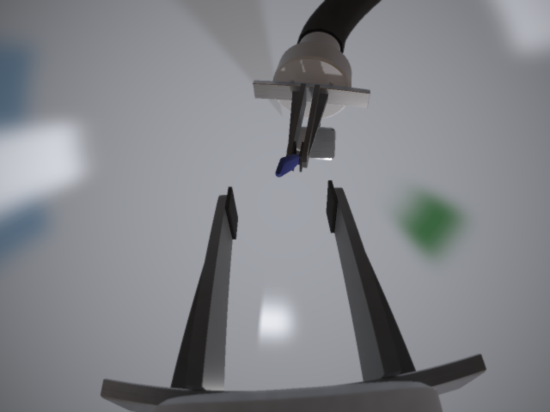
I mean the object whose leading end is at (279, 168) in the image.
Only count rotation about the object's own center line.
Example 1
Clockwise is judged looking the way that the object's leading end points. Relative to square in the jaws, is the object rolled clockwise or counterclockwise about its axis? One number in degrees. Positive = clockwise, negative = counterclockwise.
-15
